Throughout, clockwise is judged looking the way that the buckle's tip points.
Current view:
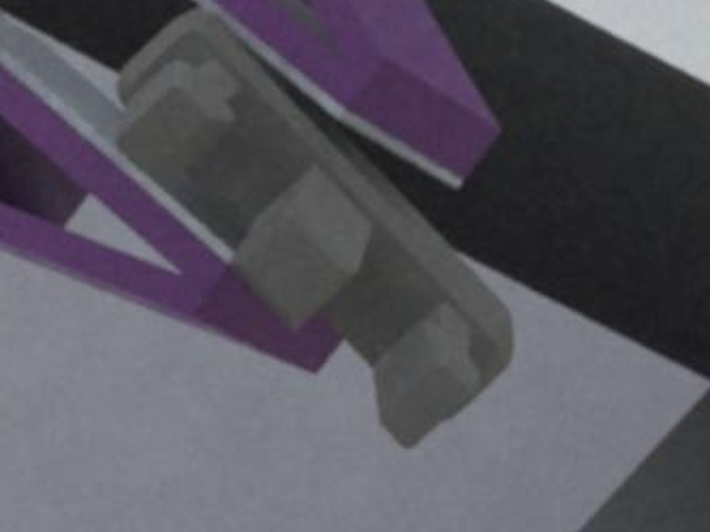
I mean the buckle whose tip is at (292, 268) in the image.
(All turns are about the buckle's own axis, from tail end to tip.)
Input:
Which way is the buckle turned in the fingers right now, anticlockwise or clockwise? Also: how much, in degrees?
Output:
anticlockwise, 10°

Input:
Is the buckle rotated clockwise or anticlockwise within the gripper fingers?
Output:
anticlockwise
